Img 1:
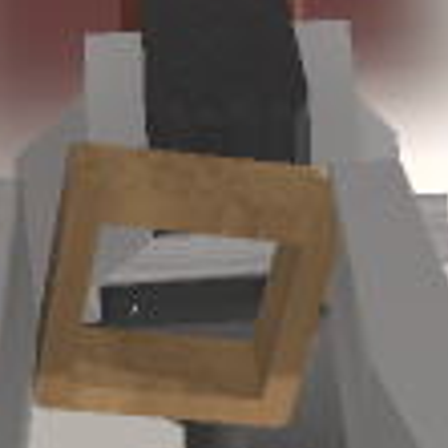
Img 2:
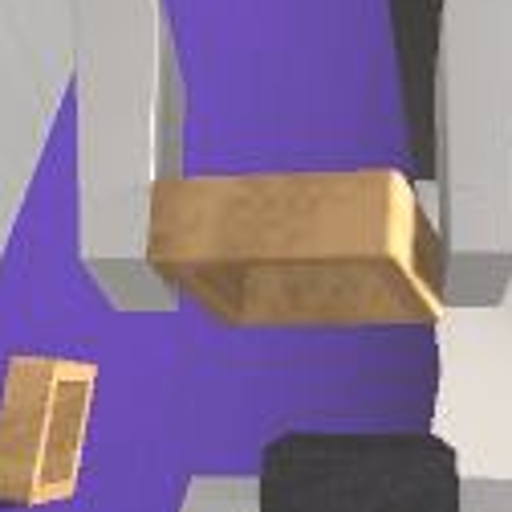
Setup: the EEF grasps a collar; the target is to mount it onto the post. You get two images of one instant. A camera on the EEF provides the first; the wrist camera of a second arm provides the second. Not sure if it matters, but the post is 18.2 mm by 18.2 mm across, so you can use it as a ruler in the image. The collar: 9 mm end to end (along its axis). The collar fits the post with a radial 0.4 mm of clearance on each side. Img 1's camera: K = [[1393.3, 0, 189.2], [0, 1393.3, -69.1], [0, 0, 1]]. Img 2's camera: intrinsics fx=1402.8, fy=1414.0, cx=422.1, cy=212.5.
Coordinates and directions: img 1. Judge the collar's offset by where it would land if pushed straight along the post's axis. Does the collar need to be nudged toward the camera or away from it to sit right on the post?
Away from it
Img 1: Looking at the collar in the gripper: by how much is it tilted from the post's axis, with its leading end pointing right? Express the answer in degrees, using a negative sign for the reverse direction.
-2.1
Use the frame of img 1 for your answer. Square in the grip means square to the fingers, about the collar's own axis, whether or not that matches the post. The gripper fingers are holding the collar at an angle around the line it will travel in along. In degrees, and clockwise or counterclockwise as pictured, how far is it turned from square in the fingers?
12.9 degrees, clockwise
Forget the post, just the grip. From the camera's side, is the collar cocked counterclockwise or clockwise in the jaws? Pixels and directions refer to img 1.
clockwise
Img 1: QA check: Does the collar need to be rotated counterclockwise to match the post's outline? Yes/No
Yes
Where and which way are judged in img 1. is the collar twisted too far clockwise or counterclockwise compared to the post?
clockwise
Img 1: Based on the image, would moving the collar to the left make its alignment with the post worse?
Yes
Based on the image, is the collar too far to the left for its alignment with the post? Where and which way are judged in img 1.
Yes
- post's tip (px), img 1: [230, 177]
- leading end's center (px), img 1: [177, 259]
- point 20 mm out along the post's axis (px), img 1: [246, 297]
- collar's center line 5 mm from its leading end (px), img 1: [181, 291]
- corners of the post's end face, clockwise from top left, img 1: [163, 128], [293, 120], [294, 225], [169, 233]
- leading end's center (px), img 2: [302, 294]
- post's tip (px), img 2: [361, 445]
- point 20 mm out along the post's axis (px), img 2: [364, 252]
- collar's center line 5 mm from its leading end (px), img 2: [305, 248]
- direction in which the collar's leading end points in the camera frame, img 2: [-0.04, 0.94, -0.33]
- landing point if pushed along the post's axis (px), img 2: [297, 448]
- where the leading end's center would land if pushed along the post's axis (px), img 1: [171, 166]
